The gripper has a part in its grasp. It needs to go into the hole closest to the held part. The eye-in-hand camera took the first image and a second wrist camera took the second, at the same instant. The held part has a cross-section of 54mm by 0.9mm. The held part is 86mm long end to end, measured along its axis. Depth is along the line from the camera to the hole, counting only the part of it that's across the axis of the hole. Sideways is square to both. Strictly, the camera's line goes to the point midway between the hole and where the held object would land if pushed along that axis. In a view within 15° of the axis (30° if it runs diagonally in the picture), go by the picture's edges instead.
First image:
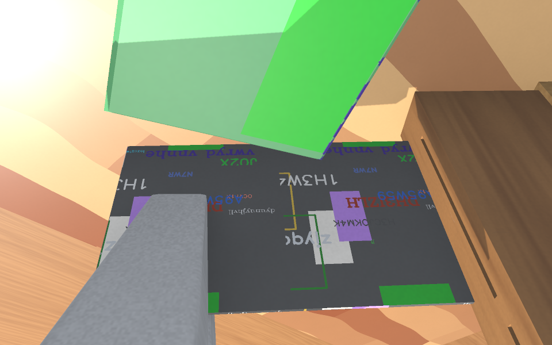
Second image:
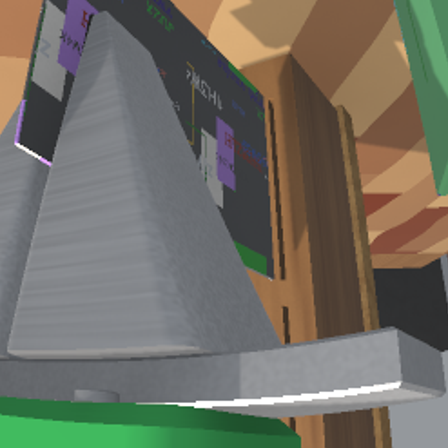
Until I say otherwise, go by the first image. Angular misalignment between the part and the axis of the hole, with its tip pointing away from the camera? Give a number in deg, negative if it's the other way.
-1
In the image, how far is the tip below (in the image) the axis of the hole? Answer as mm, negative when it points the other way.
1
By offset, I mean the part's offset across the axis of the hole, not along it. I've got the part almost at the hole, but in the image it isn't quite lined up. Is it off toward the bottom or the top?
bottom
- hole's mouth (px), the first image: (452, 204)
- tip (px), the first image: (436, 209)
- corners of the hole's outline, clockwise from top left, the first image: (422, 137), (495, 292), (492, 295), (421, 141)
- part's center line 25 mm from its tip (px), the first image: (343, 212)
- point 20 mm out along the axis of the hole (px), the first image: (380, 206)
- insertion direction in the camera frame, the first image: [1.00, -0.02, 0.07]
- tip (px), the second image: (267, 182)
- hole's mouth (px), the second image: (276, 183)
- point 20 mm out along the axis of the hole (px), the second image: (243, 157)
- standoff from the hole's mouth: 5 mm
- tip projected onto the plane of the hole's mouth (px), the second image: (275, 188)
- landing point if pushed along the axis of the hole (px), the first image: (453, 208)
